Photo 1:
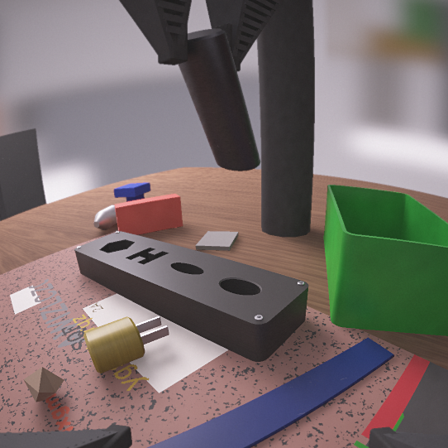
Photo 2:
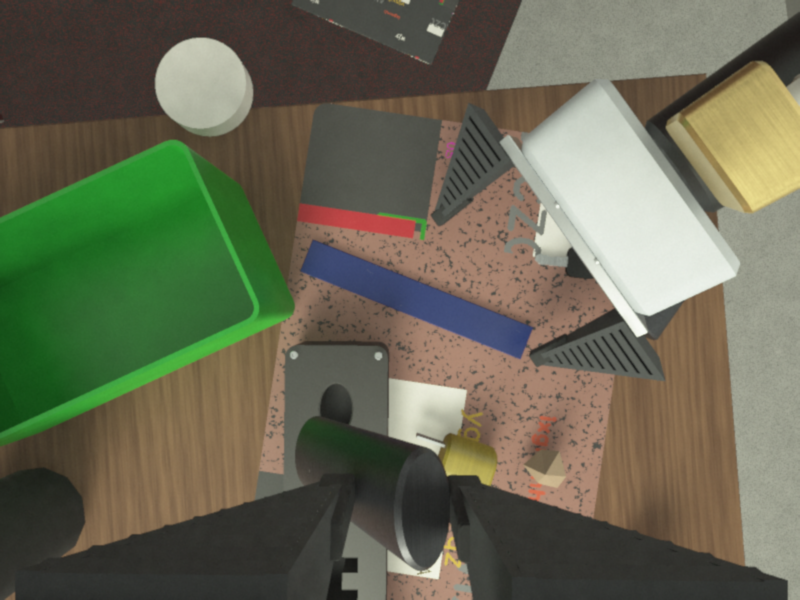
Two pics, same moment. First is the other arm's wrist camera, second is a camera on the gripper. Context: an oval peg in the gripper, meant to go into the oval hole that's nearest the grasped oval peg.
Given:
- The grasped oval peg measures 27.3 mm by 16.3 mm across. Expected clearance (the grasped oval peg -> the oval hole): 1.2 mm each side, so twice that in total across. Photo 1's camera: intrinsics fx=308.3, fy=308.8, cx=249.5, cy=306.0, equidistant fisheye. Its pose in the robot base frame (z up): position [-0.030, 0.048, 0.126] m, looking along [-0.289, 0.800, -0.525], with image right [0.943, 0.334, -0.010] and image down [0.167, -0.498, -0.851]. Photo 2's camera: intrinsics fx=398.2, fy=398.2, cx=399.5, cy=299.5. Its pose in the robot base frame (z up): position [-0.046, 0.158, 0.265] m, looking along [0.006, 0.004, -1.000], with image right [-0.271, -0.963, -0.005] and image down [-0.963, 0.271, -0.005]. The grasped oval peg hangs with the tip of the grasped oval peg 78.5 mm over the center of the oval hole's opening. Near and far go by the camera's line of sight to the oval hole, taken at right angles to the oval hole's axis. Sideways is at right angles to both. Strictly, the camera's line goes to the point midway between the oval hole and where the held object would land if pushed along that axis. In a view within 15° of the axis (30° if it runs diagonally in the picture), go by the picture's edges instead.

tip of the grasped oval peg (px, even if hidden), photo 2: x=314, y=452
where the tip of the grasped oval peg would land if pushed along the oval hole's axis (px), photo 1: x=241, y=290

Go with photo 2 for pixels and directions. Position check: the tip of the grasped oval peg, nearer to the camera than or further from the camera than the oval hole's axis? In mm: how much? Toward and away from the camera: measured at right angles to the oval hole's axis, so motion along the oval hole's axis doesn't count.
nearer, 7 mm
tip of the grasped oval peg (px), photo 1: x=238, y=162
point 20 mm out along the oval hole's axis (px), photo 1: x=239, y=257

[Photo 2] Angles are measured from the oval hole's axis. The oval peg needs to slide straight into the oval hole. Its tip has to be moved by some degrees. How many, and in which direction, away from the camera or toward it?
25 degrees, toward the camera.
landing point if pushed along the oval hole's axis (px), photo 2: x=344, y=401
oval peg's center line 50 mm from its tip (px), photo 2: x=378, y=484
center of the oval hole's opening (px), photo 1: x=239, y=285
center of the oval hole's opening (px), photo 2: x=335, y=409
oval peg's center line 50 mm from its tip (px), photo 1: x=211, y=79

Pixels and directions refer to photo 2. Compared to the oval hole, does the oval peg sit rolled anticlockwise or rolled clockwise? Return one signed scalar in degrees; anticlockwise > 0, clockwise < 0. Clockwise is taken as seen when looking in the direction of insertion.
0
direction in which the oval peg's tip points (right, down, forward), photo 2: [-0.54, 0.14, 0.83]
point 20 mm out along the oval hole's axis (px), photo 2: x=329, y=419

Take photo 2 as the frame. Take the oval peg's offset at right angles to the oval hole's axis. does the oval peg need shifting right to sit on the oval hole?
no

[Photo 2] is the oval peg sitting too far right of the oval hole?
yes

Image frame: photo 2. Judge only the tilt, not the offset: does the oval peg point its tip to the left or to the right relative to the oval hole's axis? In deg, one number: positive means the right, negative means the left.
-23
